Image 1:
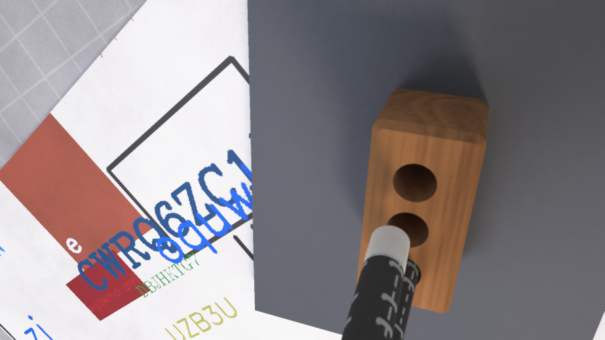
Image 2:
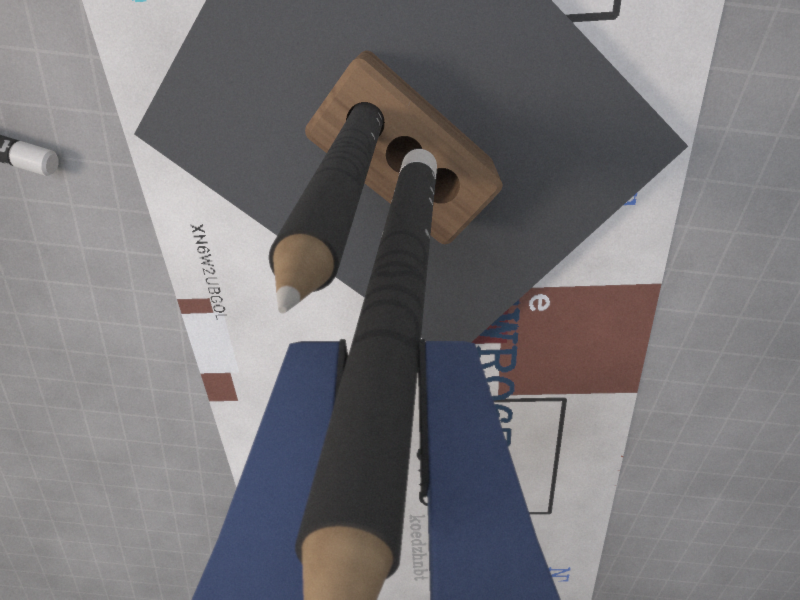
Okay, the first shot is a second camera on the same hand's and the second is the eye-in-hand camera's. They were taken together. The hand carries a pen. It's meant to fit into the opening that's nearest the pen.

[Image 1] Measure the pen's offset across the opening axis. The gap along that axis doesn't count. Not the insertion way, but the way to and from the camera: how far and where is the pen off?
3.0 mm too close to the camera

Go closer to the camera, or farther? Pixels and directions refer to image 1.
Farther.

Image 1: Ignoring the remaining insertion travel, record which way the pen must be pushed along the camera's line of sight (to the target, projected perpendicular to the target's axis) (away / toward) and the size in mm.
Away, 3.0 mm

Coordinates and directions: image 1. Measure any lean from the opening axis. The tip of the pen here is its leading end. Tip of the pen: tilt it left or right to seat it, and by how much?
Right by 3°

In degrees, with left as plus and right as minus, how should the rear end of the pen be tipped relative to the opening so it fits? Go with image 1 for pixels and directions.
+3°

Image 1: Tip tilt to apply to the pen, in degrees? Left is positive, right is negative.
-3°

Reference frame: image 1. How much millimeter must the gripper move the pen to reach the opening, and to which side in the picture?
3.3 mm to the right

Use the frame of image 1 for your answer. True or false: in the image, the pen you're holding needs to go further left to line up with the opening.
False
